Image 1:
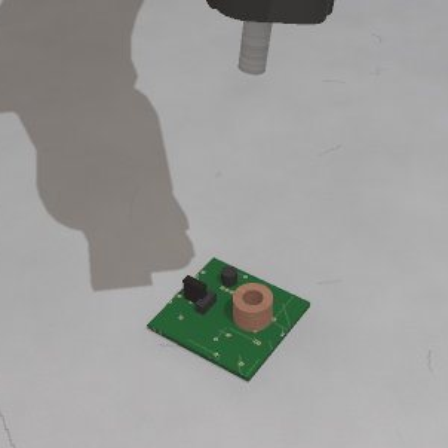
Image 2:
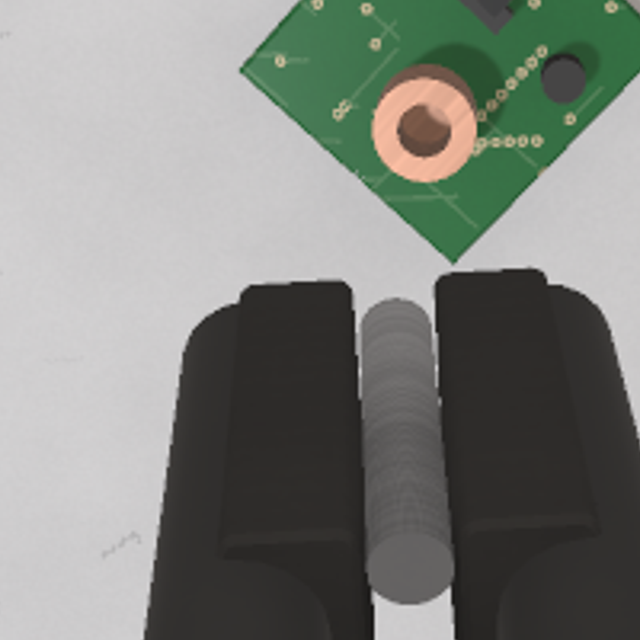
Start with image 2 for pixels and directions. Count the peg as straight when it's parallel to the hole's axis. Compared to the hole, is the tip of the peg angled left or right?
Left.

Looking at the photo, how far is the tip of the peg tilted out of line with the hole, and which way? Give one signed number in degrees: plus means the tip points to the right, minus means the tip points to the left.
-4.3°

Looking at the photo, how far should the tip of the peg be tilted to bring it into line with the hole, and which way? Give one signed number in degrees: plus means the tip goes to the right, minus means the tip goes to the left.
4.3°

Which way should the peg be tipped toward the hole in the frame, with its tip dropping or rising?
dropping

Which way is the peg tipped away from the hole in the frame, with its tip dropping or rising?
rising
